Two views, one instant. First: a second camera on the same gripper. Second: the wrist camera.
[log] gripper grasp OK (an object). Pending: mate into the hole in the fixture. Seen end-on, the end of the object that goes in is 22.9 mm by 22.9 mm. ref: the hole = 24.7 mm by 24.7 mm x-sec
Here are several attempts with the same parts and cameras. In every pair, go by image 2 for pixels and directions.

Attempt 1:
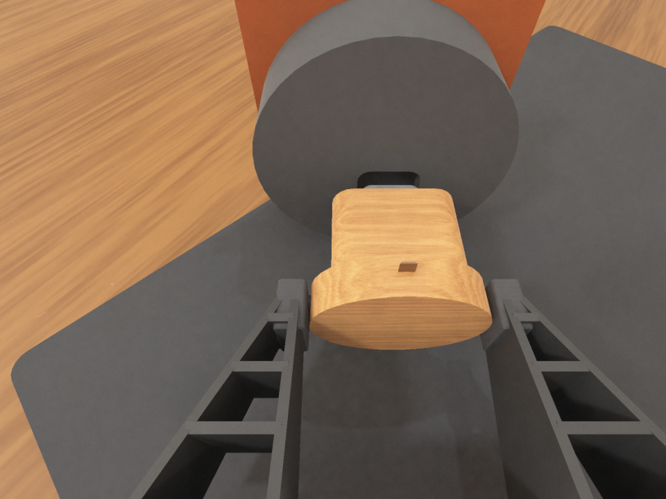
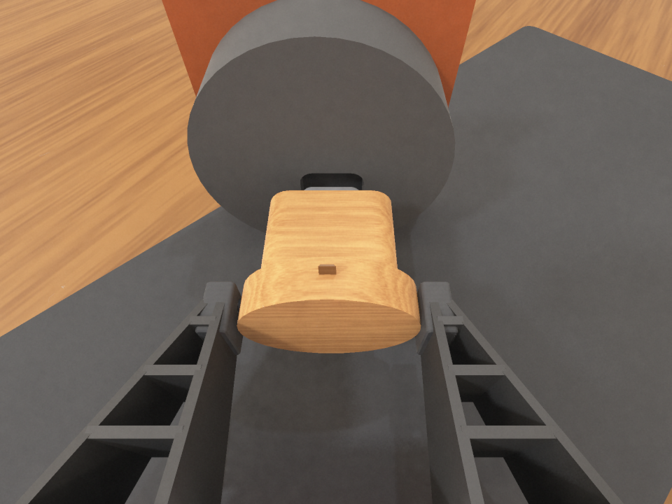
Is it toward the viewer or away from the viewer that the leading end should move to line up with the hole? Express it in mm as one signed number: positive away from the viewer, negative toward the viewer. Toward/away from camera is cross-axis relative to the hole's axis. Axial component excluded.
0

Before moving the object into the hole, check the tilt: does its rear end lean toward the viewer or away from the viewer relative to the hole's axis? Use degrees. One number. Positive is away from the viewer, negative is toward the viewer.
0

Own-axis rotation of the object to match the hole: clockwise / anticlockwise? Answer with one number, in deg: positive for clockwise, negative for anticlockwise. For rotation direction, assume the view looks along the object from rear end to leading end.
0

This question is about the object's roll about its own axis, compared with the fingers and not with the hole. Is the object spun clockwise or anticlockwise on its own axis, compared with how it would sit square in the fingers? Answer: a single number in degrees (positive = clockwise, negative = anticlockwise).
0

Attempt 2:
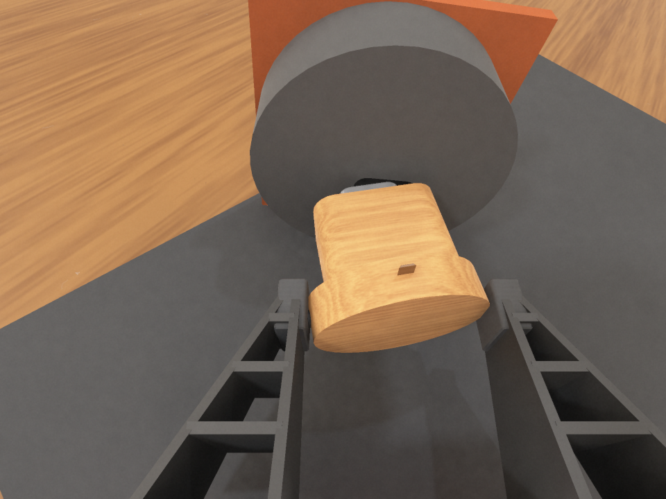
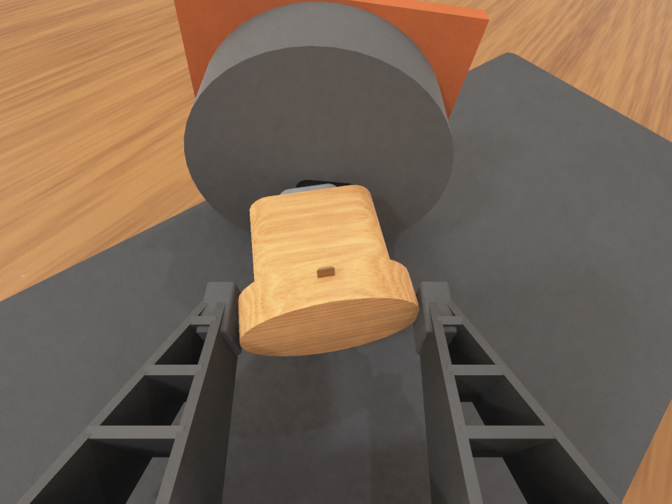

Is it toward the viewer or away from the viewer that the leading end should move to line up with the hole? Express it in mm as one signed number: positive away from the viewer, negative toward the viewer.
2

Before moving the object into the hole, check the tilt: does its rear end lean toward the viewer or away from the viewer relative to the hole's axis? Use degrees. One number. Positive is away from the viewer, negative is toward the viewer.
1

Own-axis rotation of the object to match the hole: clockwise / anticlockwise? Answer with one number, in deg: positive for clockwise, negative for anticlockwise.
7

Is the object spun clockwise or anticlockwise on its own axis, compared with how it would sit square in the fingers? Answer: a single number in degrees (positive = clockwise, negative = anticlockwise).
0

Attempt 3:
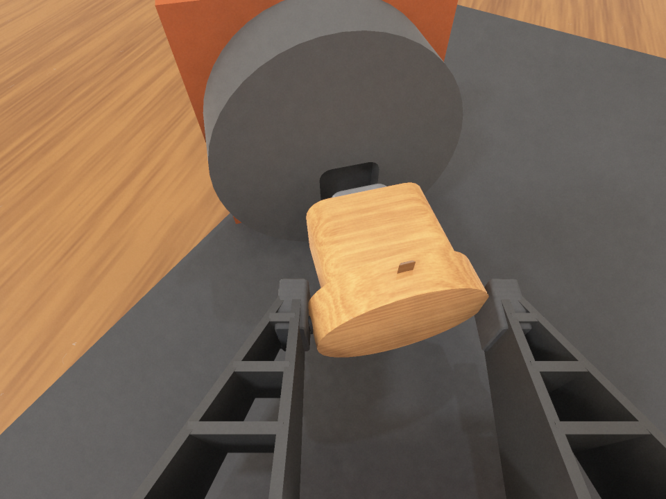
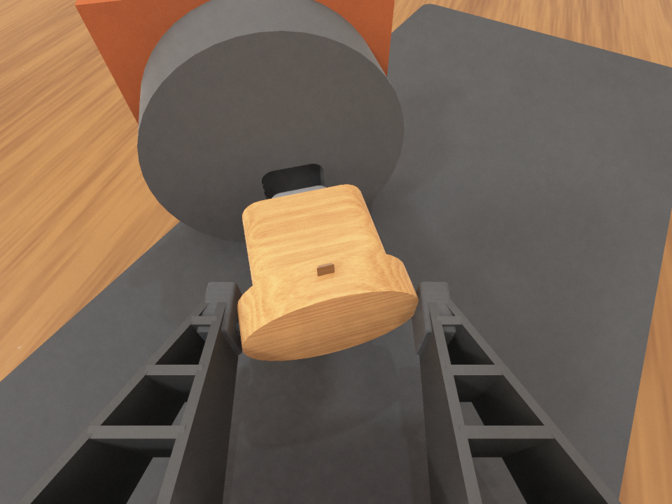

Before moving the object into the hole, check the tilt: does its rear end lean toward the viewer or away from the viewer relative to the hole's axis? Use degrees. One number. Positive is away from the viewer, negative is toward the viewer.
0

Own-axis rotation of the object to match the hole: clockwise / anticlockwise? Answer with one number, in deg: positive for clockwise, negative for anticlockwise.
0

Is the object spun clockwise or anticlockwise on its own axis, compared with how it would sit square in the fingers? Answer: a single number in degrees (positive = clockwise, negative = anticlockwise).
0
